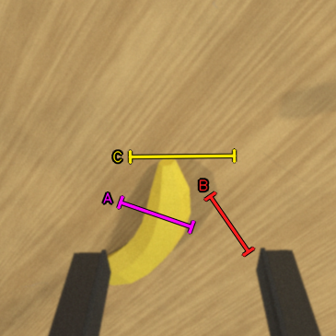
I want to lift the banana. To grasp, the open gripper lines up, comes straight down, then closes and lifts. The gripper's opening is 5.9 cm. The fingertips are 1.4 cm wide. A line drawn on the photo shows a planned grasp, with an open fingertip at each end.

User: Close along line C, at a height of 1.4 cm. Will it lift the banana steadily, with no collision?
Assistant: No
